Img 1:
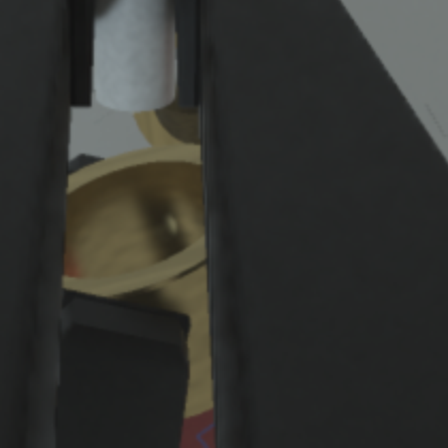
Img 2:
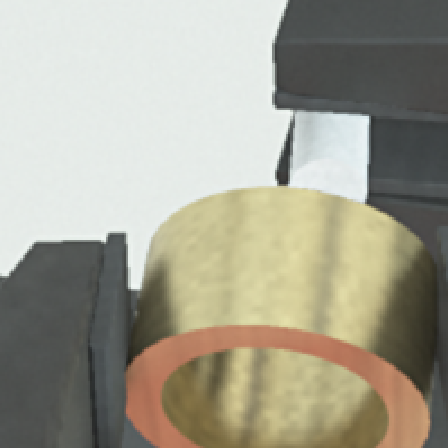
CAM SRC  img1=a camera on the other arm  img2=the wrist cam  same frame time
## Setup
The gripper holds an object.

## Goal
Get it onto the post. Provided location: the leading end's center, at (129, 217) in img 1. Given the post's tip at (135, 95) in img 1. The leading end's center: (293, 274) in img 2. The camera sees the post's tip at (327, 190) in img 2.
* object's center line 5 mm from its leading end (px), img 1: (145, 265)
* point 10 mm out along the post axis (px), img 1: (135, 205)
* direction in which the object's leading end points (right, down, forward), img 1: [-0.28, -0.89, -0.35]
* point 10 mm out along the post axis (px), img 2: (324, 263)
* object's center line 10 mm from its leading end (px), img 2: (279, 379)
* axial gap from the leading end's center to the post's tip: 12 mm
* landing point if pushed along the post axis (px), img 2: (300, 185)
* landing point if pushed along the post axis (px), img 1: (128, 85)
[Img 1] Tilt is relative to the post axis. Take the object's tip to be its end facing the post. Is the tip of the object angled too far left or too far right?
Too far left
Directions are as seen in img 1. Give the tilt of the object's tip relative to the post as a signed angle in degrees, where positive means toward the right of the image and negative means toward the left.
-16°
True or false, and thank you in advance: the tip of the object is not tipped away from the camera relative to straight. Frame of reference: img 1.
True
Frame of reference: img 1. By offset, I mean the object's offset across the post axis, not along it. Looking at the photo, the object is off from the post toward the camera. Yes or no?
No
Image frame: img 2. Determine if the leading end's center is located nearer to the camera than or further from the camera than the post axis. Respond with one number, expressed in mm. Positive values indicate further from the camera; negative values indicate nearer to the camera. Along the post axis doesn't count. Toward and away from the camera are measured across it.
0
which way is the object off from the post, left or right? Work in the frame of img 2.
left
